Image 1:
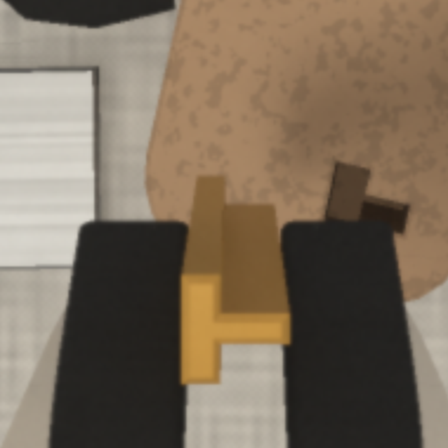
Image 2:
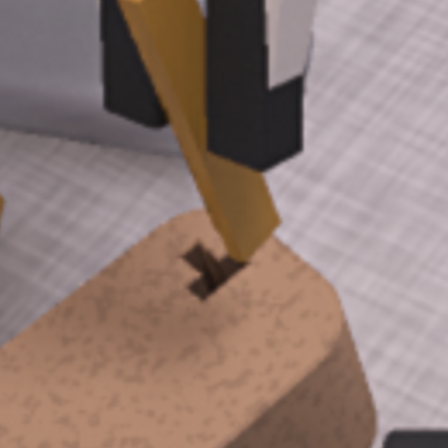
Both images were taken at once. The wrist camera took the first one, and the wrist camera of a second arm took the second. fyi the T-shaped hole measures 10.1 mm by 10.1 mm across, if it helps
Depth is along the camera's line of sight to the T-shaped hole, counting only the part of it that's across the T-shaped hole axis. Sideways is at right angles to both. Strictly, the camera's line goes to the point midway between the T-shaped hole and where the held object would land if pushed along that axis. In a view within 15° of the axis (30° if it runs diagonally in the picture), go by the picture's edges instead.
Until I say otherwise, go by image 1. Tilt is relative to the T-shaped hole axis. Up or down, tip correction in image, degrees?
Down 3°

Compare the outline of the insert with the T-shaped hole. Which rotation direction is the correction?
Clockwise

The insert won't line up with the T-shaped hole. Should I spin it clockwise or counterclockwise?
Spin it 12° clockwise.

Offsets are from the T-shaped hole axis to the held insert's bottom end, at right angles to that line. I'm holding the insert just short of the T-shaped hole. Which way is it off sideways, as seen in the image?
Left.

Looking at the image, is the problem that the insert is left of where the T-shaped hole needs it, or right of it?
It's left of it.

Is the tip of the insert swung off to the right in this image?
No.

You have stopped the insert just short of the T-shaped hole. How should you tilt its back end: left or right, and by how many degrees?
Left, 5°

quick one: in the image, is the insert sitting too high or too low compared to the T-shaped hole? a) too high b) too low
a
